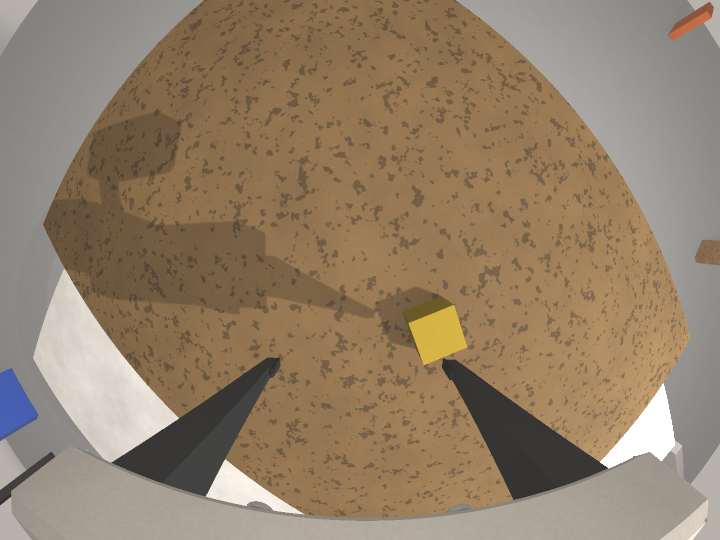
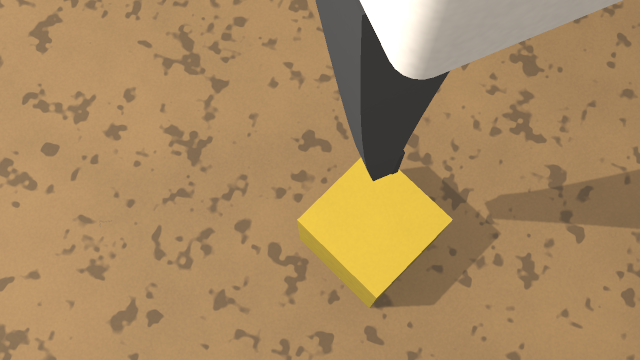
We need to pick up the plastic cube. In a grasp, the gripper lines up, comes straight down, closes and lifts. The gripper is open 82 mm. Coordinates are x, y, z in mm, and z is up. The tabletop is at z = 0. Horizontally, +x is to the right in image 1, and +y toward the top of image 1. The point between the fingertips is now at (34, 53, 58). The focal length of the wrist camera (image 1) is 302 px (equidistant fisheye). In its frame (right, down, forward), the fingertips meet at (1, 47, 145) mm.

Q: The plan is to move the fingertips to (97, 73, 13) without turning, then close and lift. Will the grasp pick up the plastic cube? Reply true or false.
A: false

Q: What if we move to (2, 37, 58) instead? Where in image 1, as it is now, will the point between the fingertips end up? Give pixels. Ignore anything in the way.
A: (300, 389)

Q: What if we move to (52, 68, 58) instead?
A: (398, 334)

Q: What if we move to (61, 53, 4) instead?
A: (403, 332)

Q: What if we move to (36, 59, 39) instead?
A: (365, 341)

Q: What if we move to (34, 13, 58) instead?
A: (361, 428)

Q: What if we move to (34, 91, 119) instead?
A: (360, 323)
